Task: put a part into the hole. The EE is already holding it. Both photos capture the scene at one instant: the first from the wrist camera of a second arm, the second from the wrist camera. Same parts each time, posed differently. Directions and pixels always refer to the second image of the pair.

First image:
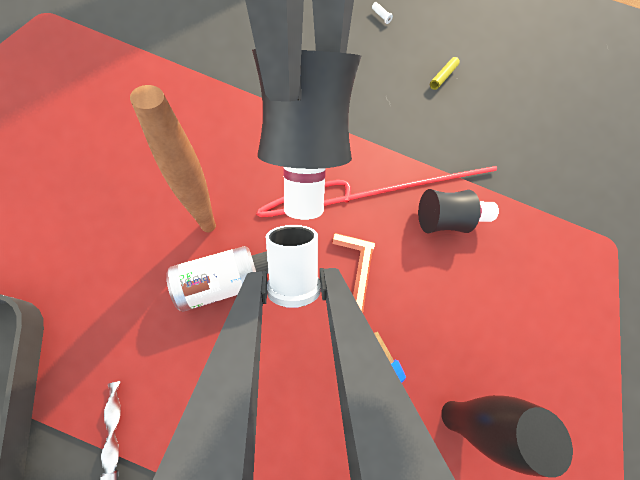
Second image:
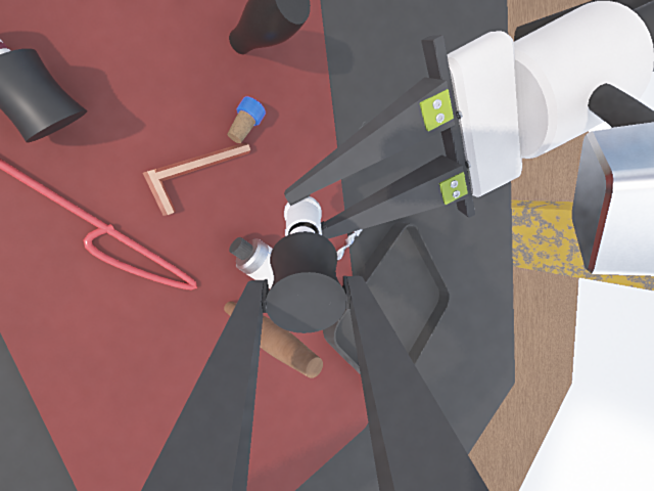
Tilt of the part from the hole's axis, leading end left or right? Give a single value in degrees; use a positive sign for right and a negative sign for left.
-1
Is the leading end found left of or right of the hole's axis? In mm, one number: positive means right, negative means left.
-0.7
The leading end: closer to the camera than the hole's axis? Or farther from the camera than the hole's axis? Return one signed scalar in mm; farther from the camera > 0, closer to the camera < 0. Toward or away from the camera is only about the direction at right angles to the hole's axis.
-5.4
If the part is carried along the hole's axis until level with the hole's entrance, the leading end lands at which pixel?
x=302, y=227
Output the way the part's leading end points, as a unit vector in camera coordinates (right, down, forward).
[-0.09, -0.54, 0.84]

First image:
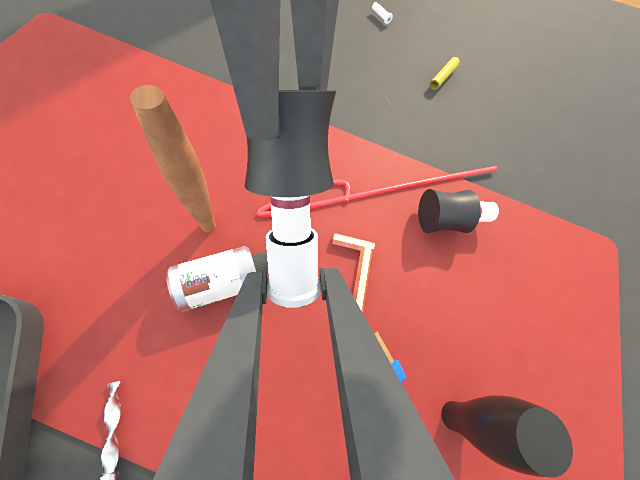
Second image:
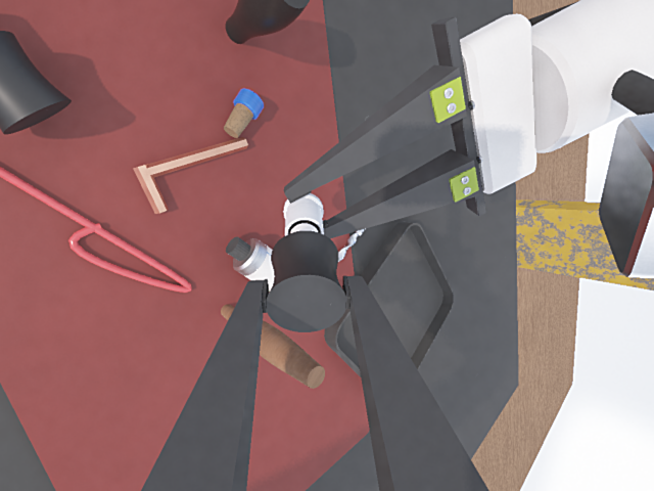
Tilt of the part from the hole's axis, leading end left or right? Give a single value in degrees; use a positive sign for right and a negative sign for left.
0
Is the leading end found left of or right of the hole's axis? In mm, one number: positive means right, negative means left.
-0.1
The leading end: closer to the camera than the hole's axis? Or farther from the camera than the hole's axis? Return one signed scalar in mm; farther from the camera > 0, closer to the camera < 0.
0.0
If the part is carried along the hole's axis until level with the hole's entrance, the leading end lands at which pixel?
x=304, y=234
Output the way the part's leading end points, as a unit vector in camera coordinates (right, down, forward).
[-0.08, -0.58, 0.81]

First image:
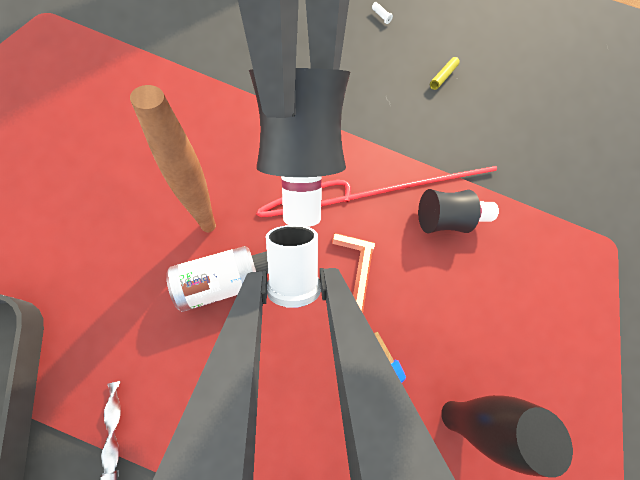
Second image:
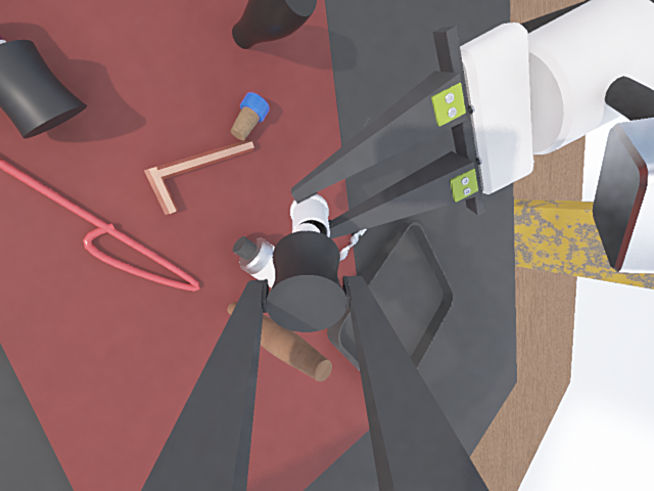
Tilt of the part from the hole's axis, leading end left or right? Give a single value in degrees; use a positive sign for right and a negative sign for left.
1
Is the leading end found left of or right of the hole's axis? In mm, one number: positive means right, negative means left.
-3.1
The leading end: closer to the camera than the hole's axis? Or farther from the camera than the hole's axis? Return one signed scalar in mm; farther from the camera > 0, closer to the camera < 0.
-3.7
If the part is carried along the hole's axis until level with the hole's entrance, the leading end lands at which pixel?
x=305, y=228
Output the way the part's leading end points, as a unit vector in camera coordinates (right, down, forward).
[-0.06, -0.58, 0.81]

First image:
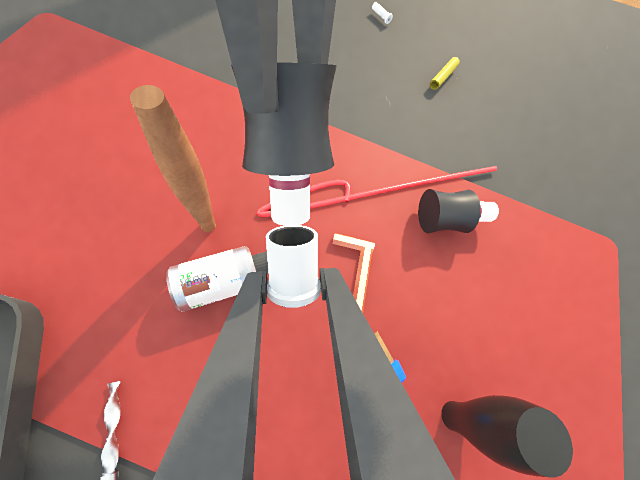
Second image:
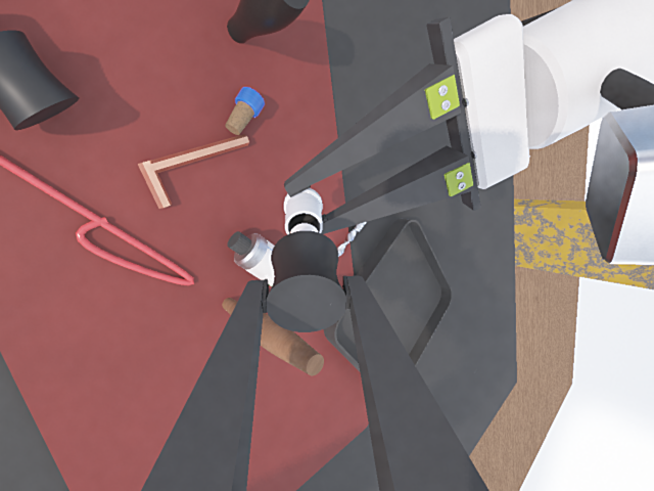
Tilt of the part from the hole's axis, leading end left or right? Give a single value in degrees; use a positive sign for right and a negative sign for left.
0
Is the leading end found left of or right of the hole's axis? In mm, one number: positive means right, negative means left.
0.0
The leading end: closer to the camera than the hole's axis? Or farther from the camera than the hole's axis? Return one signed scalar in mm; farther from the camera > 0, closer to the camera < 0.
0.0
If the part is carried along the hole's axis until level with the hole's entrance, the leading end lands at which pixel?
x=304, y=227
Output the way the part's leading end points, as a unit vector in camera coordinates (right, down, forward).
[-0.08, -0.58, 0.81]

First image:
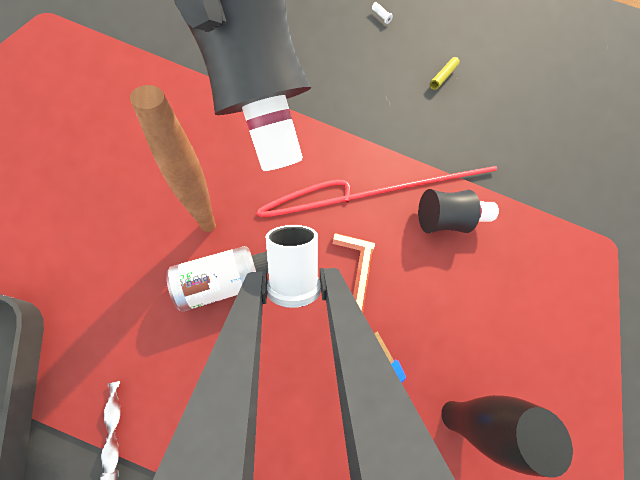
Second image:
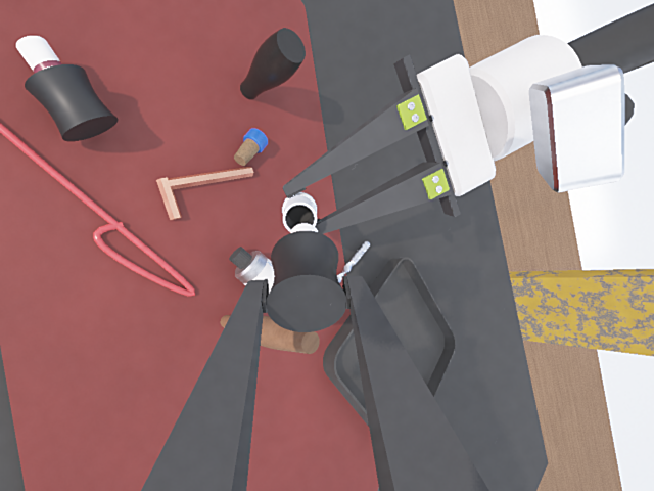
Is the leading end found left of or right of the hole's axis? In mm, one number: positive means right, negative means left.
2.3
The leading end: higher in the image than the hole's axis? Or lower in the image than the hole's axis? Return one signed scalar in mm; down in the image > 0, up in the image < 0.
1.4
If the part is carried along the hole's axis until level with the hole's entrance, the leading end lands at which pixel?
x=303, y=220
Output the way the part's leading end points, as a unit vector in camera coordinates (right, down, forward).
[-0.08, -0.58, 0.81]

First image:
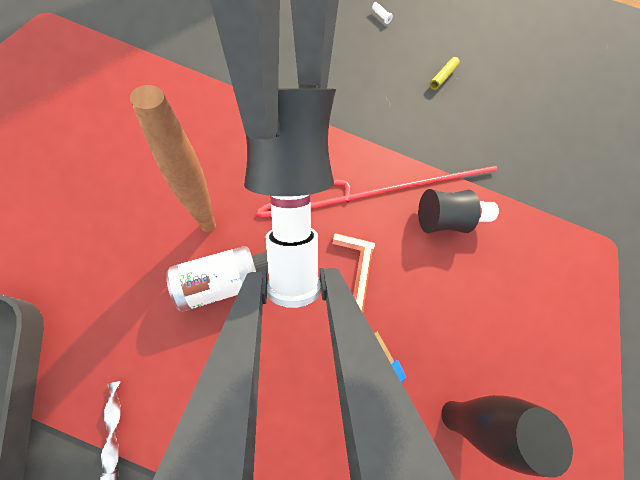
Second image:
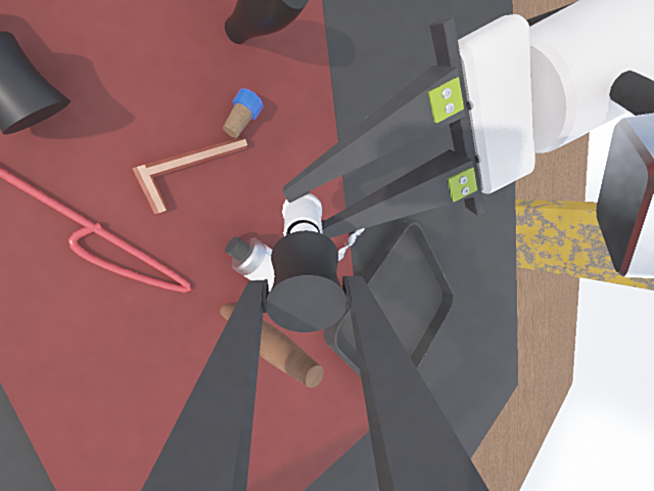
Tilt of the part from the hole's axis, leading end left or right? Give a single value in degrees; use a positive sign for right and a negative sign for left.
0
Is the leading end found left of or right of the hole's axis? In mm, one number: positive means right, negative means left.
0.6
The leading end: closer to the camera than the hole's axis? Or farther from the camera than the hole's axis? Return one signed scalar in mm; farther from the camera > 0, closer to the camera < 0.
-0.4
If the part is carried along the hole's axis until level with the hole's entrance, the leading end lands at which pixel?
x=304, y=233
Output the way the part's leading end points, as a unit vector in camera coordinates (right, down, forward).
[-0.08, -0.58, 0.81]
